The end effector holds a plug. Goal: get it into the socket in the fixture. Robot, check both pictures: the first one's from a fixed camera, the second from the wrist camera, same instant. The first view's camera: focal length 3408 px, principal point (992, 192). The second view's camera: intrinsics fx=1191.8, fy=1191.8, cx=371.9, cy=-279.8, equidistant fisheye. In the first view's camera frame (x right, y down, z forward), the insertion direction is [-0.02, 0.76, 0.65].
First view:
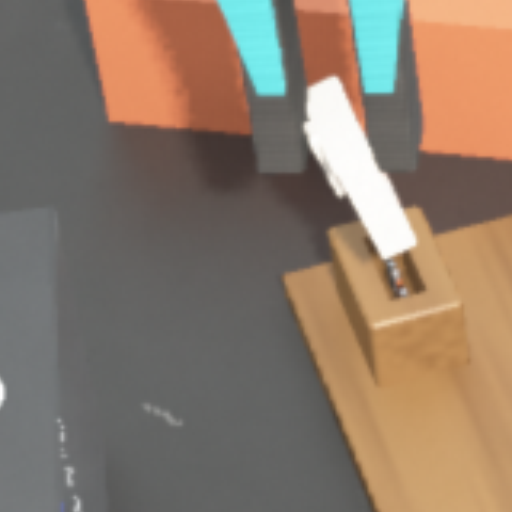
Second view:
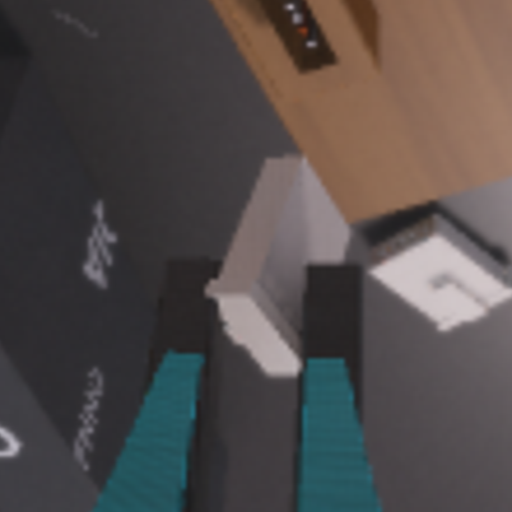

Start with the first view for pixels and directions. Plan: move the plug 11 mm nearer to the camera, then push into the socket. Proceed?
No. That move goes the wrong way. Swing the plug's rear end 15.0° to the right and 3.5° further from the camera, pivoting on its leading end. Move the plug 11 mm further from the camera. Then guide it straight in.

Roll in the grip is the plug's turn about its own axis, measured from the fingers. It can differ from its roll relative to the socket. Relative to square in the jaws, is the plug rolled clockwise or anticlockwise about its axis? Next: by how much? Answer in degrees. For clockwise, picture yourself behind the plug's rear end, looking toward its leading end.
Anticlockwise, 22.5°

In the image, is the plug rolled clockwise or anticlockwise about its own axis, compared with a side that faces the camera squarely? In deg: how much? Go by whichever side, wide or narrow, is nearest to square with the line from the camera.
Clockwise, 2.9°
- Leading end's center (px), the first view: (387, 220)
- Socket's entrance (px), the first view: (394, 264)
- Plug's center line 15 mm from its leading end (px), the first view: (344, 141)
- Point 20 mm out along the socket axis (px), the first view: (379, 148)
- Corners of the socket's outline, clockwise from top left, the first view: (362, 237), (399, 228), (427, 291), (390, 301)
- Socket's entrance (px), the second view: (296, 27)
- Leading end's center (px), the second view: (310, 193)
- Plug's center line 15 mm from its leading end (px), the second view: (270, 304)
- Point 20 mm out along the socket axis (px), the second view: (288, 146)
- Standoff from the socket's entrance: 17 mm
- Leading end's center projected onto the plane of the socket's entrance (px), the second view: (314, 95)
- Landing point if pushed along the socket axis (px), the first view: (400, 317)

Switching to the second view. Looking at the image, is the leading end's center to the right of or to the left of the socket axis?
Right

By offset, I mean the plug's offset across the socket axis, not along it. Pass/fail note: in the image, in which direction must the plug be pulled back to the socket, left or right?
Left
